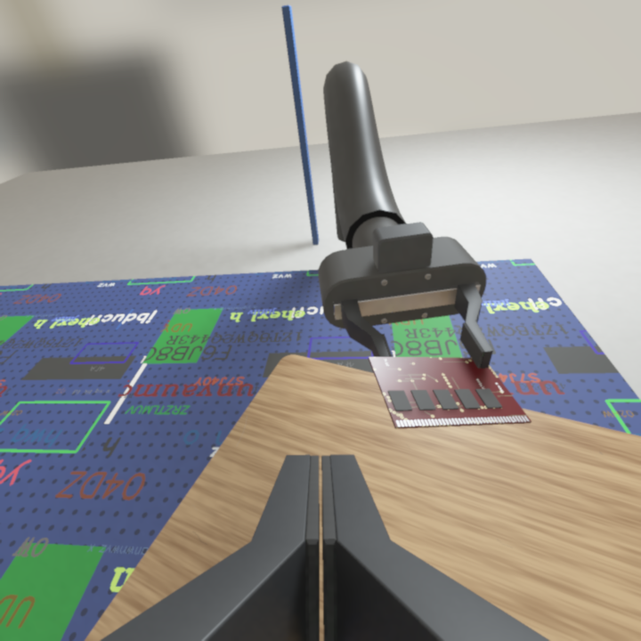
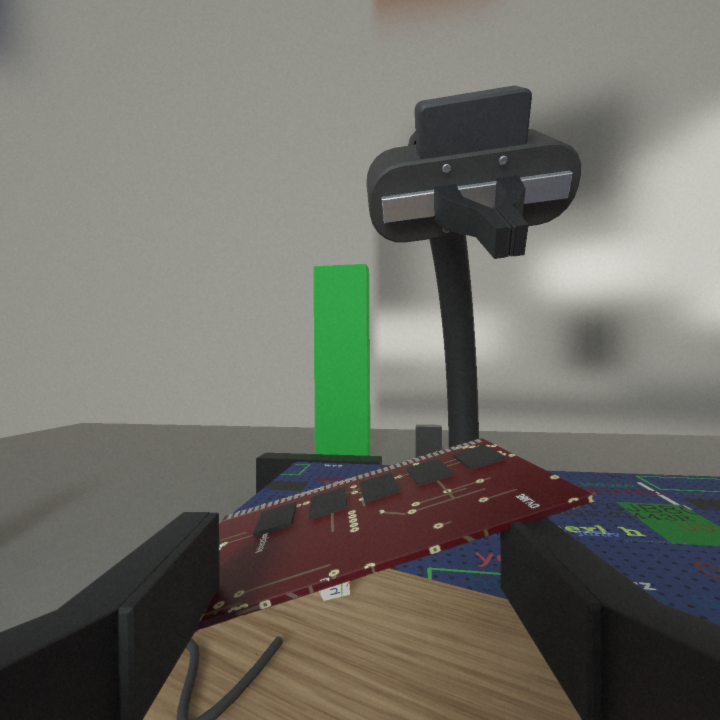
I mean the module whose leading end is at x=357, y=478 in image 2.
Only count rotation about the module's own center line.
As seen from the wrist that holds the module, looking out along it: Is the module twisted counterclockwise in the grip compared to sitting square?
yes
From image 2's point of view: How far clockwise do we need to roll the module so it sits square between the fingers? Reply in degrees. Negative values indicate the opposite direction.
+15
